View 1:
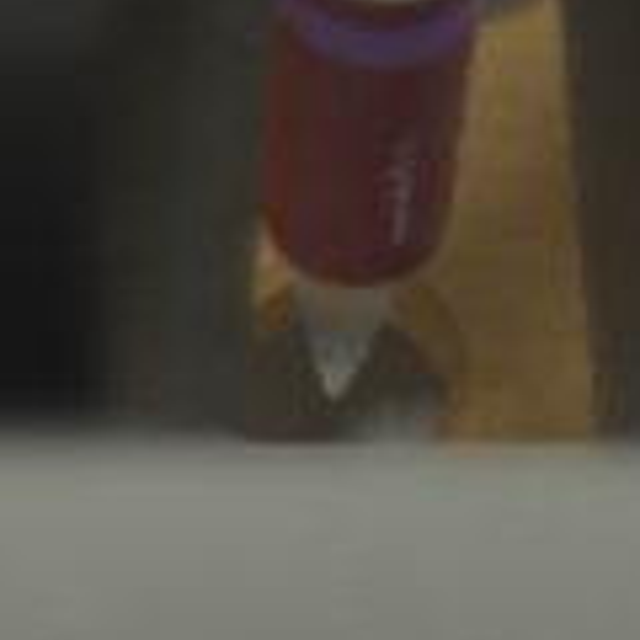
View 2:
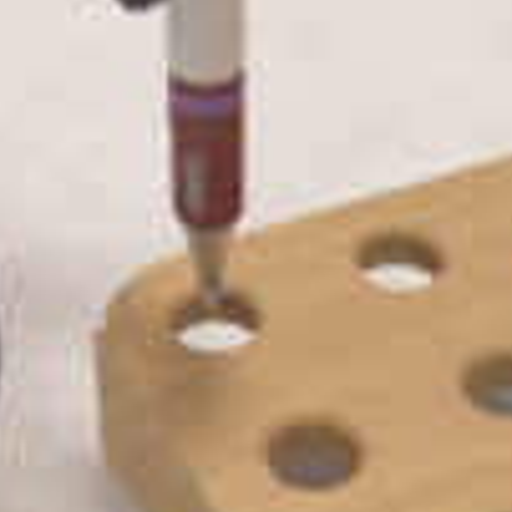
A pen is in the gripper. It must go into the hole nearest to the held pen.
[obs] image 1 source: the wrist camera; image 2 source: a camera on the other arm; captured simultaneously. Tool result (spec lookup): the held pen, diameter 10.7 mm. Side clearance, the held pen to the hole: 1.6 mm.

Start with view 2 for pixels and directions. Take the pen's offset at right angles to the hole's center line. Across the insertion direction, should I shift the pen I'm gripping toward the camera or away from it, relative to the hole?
I should shift it toward the camera.

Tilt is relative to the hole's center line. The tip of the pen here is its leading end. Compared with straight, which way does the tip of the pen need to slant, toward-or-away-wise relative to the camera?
Toward the camera

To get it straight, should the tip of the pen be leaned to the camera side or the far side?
Lean it 7.5° to the camera side.
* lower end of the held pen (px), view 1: (334, 389)
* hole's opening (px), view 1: (336, 370)
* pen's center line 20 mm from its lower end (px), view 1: (352, 222)
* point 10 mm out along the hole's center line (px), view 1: (331, 306)
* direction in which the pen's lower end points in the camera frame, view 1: [-0.01, 0.63, 0.78]
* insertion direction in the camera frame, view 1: [0.08, 0.55, 0.83]
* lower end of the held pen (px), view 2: (210, 309)
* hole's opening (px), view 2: (215, 314)
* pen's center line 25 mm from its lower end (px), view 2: (208, 191)
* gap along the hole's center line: 0.2 mm
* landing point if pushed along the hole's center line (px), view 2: (210, 310)
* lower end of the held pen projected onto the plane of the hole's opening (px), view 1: (334, 390)
